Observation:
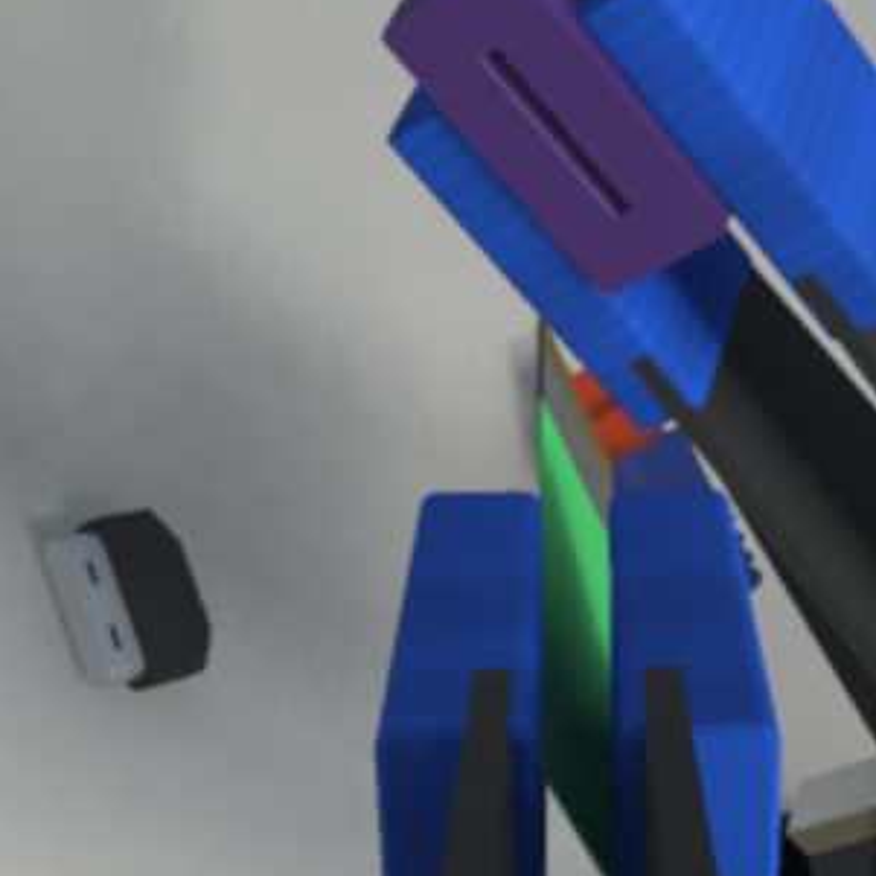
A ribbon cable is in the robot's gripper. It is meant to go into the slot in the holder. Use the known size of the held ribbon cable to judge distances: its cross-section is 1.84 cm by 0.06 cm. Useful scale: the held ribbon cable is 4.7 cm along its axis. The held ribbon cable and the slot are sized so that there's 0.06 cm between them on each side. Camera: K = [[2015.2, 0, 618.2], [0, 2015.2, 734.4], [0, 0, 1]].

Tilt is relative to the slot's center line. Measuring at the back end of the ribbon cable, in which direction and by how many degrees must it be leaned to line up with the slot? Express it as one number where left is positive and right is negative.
+14°

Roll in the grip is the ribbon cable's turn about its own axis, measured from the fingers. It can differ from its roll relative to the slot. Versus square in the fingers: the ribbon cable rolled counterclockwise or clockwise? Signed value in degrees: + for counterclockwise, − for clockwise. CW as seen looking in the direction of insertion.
18

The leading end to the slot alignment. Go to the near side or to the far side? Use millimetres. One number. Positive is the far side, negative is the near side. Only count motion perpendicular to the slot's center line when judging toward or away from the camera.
-3.7

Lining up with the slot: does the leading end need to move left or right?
left

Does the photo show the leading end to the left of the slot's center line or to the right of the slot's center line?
right

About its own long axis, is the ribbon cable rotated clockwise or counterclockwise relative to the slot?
clockwise

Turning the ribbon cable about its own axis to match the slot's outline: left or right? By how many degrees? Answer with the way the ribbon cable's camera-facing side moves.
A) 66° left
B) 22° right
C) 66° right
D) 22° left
D

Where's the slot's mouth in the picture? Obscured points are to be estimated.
(557, 135)

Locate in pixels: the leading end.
(576, 396)

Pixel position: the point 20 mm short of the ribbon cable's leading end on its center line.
(578, 565)

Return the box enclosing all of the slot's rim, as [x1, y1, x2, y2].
[482, 49, 629, 216]

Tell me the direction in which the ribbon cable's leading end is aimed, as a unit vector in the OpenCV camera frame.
[-0.02, -0.78, 0.62]

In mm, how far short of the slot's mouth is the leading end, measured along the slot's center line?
27.5 mm

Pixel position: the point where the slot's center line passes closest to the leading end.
(478, 320)

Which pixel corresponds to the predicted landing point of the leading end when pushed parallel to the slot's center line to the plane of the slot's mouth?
(644, 208)
